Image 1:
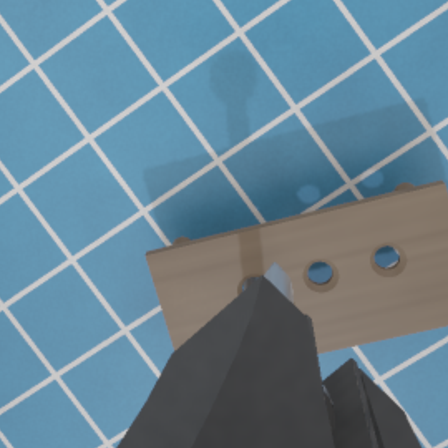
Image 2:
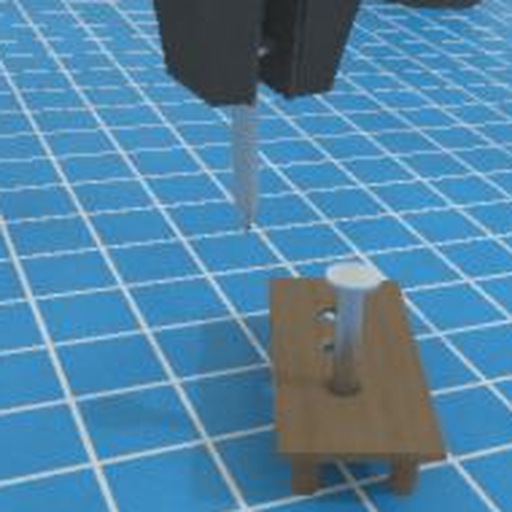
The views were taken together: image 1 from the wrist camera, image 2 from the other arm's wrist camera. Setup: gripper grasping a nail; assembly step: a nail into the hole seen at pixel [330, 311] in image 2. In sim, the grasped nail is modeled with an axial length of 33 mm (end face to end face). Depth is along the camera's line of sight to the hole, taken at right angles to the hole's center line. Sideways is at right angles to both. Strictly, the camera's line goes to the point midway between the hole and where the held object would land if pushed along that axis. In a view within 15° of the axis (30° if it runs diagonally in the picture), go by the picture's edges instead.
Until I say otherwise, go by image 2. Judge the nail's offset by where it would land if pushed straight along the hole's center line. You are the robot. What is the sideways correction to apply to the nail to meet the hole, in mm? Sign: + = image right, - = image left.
+16.4 mm
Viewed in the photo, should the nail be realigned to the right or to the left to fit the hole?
Right
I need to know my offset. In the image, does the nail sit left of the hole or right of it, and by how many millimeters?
Left of it, 16.4 mm
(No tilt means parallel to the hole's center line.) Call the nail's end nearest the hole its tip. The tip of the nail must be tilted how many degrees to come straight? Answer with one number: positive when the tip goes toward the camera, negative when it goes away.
+2°
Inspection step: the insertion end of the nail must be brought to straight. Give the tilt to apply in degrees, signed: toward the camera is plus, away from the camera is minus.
2°
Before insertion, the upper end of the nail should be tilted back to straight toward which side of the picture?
Right
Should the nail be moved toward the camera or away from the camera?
away from the camera
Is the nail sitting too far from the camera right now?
No
